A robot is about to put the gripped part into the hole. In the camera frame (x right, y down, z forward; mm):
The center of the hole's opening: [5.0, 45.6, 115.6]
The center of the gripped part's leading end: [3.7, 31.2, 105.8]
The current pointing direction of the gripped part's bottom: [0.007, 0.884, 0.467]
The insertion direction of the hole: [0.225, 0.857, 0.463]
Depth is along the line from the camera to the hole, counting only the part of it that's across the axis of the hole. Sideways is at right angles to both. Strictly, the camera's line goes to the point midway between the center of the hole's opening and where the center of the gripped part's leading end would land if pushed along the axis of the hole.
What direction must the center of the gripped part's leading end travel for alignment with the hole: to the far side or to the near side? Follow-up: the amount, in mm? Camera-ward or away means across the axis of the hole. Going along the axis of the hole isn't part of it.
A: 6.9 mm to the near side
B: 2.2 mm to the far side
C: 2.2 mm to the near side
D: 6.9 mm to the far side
B
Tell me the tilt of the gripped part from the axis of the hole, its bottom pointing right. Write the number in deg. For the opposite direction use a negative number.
-12
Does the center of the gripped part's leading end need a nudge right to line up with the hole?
No
